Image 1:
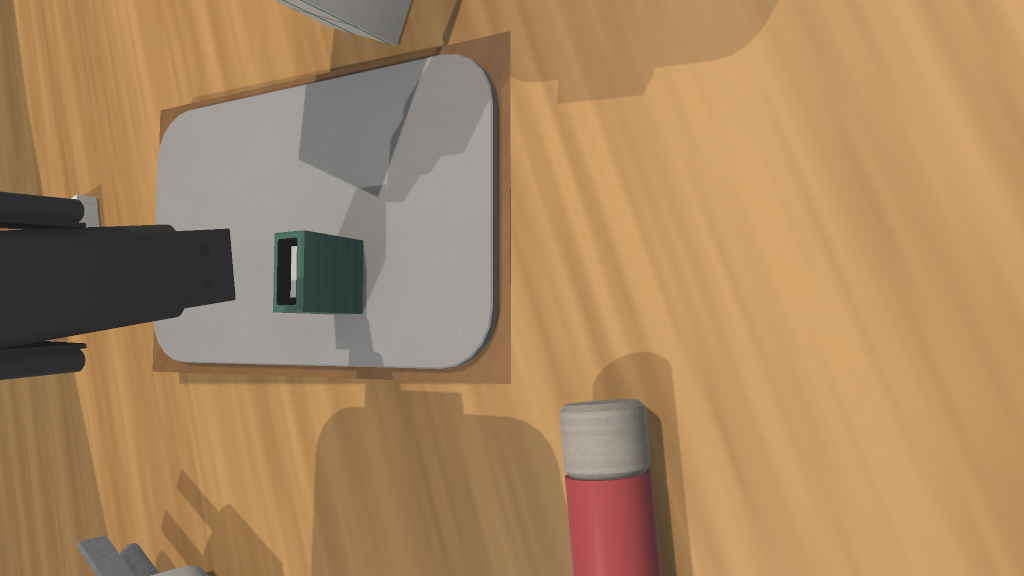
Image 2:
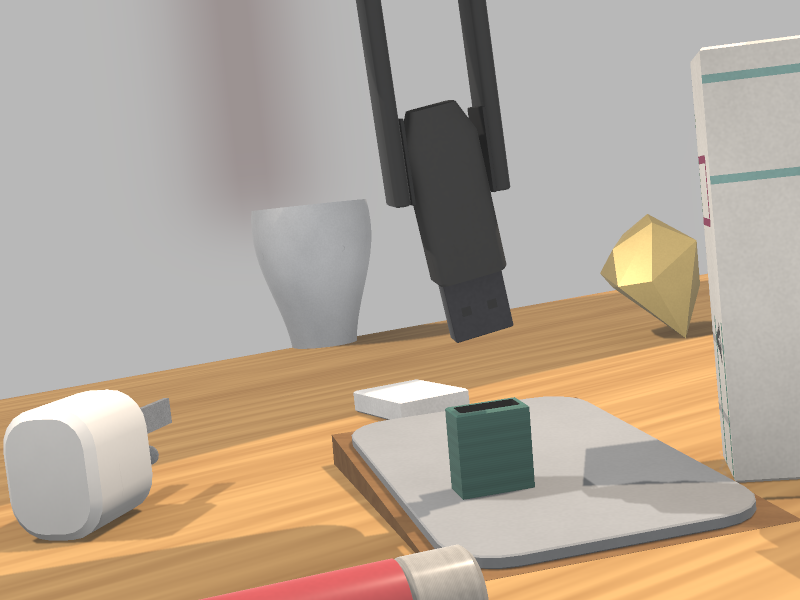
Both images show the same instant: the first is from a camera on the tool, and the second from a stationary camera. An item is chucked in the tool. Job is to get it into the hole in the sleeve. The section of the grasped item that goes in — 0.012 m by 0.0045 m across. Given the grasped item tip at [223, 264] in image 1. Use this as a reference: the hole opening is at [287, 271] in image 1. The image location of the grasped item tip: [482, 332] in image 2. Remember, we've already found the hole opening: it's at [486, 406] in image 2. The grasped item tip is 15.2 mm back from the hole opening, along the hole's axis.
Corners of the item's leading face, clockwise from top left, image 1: [210, 229], [230, 228], [237, 300], [217, 299]
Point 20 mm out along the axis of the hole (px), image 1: [195, 262]
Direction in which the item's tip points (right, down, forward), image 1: [0.41, -0.11, 0.91]
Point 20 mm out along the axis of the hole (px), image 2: [479, 307]
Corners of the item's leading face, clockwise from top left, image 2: [450, 338], [507, 321], [514, 326], [456, 343]
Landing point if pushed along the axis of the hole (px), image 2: [488, 407]
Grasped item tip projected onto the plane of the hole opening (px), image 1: [290, 271]
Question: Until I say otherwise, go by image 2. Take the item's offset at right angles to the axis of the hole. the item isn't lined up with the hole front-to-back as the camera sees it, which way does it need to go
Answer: back, away from the camera
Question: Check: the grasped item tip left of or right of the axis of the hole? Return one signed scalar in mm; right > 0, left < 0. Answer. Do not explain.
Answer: 0
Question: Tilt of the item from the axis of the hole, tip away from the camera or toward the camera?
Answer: Away
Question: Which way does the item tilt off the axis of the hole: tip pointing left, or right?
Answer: Right
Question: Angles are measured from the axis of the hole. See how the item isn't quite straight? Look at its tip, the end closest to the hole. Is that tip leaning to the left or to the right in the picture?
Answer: Right
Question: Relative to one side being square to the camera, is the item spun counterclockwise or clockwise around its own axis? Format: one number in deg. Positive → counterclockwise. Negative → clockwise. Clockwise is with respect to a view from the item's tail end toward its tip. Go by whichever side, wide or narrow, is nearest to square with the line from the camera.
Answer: +14
